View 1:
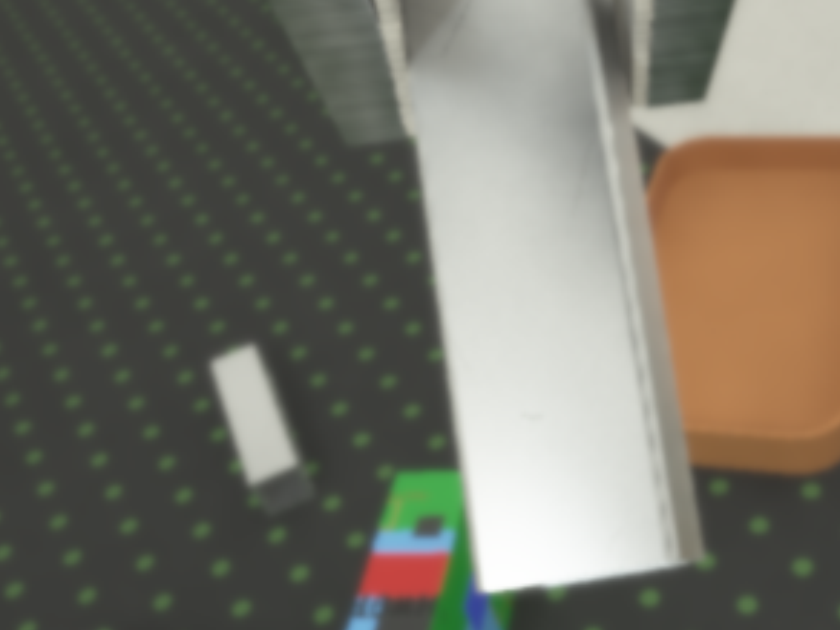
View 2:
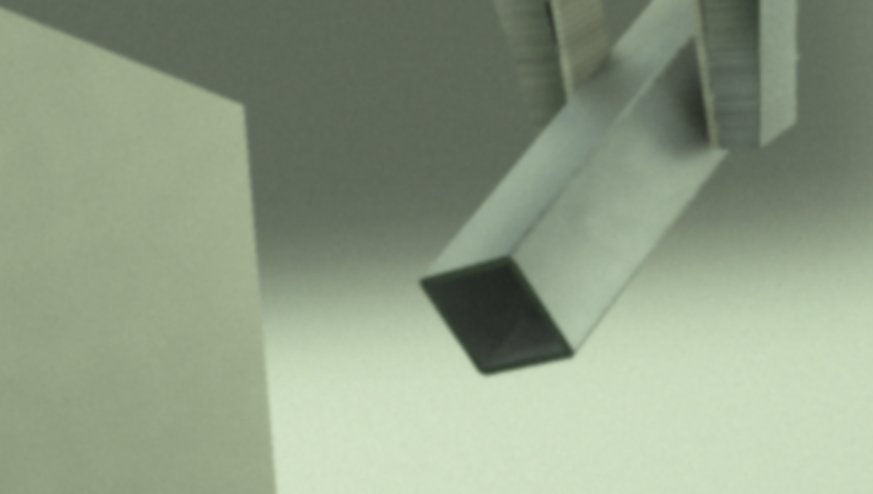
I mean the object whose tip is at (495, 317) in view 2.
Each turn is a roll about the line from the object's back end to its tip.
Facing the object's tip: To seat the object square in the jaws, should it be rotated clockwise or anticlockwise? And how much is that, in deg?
15 degrees clockwise
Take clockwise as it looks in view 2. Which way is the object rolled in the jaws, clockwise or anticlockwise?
anticlockwise
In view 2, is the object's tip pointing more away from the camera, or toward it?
toward
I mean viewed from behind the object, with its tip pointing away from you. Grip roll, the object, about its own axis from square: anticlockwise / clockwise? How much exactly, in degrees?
15 degrees clockwise
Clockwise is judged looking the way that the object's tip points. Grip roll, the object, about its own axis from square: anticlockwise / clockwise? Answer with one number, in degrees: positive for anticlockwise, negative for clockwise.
-15
